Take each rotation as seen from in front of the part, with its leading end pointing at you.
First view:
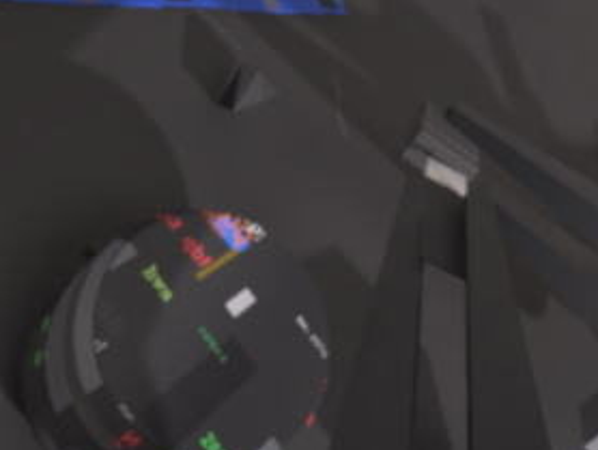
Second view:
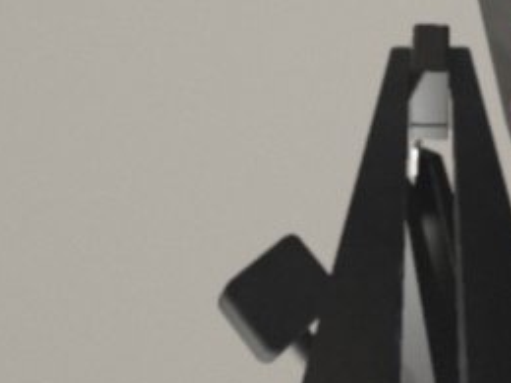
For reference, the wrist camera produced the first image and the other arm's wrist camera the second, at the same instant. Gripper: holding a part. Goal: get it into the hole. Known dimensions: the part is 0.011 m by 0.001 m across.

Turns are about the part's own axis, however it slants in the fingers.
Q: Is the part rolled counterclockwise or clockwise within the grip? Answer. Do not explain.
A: Counterclockwise
